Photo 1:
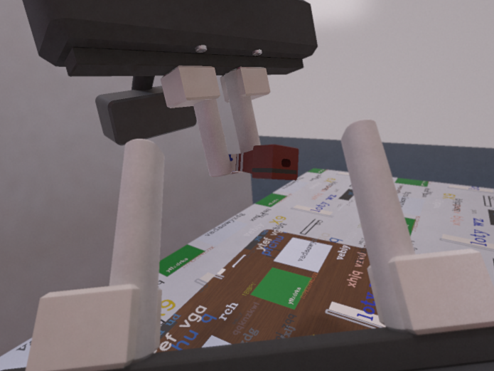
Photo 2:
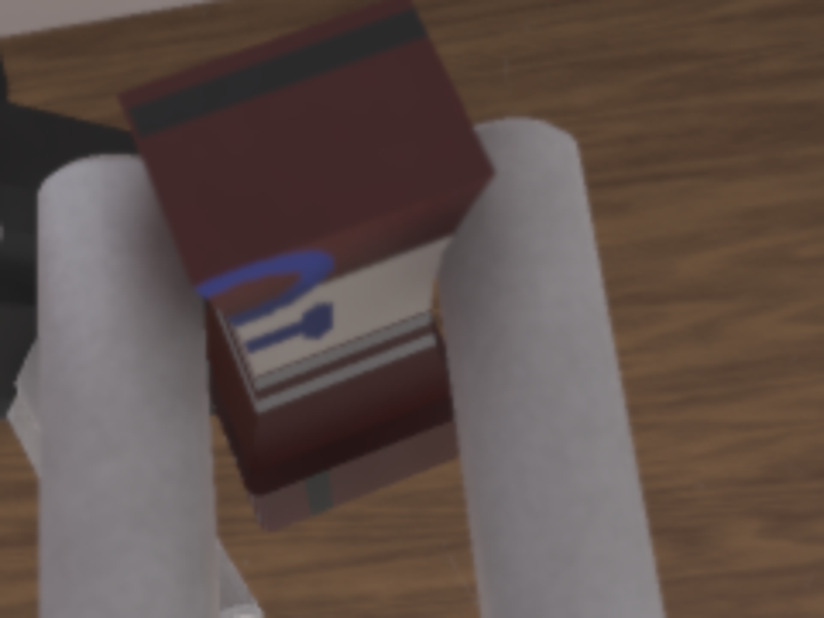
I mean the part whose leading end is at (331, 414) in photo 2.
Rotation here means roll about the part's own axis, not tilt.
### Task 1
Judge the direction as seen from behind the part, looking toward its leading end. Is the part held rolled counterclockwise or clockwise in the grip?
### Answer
Counterclockwise
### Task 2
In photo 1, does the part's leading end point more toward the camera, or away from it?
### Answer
Toward
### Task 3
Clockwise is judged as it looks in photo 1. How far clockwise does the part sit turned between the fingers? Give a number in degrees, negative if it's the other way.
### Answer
17
